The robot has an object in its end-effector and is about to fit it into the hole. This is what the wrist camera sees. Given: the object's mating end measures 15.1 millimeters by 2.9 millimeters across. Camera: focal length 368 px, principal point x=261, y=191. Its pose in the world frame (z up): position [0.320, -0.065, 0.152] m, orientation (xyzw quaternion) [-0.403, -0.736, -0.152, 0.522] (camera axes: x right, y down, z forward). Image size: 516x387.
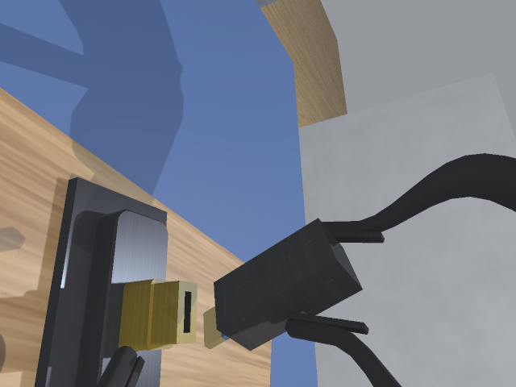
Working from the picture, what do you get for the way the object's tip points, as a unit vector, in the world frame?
[0.36, 0.14, -0.92]

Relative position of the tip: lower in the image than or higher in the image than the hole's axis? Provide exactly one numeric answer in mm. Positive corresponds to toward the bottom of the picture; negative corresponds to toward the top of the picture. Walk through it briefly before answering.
Tip at x=206, y=330, hole at x=187, y=311
Gap along the axis ≈ 13.2 mm
Pushed straight in, it lands at x=178, y=332
Its miss has a component of 20.0 px toward the bottom of the picture
Scale that way ≈ 2.55 px/mm
Offset = 20.0 / 2.55 = 7.8 mm
Answer: +7.8

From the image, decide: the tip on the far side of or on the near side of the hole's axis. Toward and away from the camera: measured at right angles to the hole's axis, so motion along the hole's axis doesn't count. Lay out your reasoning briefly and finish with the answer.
Tip at x=206, y=330, hole at x=187, y=311
Gap along the axis ≈ 13.2 mm
Pushed straight in, it lands at x=178, y=332
Its miss has a component of 8.5 px to the near side
Scale that way ≈ 1.52 px/mm
Offset = 8.5 / 1.52 = 5.6 mm
Answer: Near side

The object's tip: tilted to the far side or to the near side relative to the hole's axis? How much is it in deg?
Near side, 2 degrees

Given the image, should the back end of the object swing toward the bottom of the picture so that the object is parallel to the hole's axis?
Yes

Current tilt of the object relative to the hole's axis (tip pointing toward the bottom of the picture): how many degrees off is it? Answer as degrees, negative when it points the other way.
+23

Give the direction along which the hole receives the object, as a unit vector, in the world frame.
[0.00, 0.00, -1.00]

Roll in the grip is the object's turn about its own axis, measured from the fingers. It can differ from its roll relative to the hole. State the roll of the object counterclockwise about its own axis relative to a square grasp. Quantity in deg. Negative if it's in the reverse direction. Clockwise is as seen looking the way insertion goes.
0

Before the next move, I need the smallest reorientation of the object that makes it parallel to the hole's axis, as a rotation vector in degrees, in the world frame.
[-8, 21, 0]

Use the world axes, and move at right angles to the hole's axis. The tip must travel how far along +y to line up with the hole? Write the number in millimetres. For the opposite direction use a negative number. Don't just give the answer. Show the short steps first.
Move toward the bottom of the picture ≈ -7.8 mm, along [0.91, 0.41, 0.00]
Move to the far side ≈ 5.6 mm, along [-0.41, 0.91, 0.00]
y: -7.8 × 0.41 + 5.6 × 0.91 = 1.9 mm
Answer: +1.9

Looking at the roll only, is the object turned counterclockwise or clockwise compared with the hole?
Clockwise

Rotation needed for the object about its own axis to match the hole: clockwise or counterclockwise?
Counterclockwise
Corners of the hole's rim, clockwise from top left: x=185, y=291, x=191, y=292, x=189, y=331, x=183, y=332
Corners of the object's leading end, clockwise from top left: x=203, y=313, x=207, y=316, x=209, y=349, x=204, y=346
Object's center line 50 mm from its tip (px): x=313, y=268
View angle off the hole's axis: 52 degrees
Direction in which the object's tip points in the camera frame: [-0.81, 0.54, 0.23]
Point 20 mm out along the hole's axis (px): x=227, y=308
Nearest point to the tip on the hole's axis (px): x=213, y=309
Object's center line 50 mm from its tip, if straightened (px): x=329, y=324
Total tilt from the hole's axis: 23 degrees
